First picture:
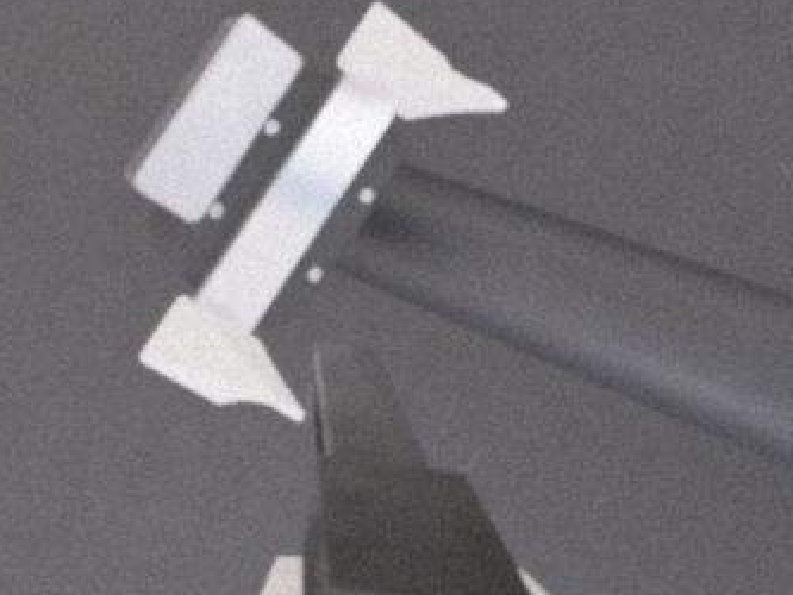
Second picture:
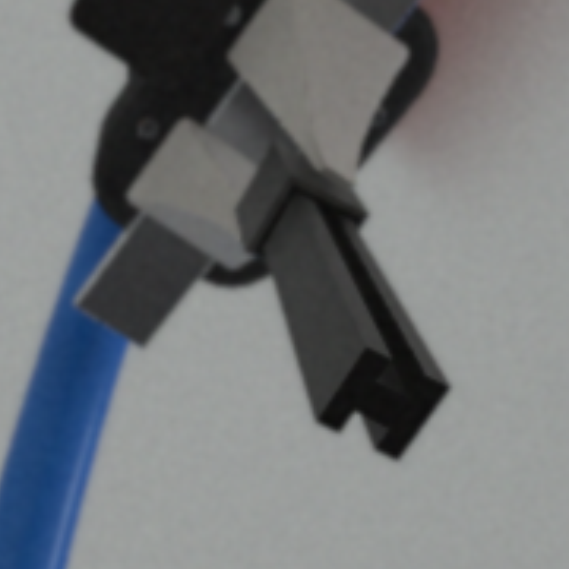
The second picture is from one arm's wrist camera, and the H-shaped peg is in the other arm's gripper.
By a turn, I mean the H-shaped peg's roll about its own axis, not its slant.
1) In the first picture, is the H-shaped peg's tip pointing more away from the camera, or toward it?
Away

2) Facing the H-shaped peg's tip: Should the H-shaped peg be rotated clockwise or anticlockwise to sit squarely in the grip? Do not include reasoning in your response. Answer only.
Clockwise
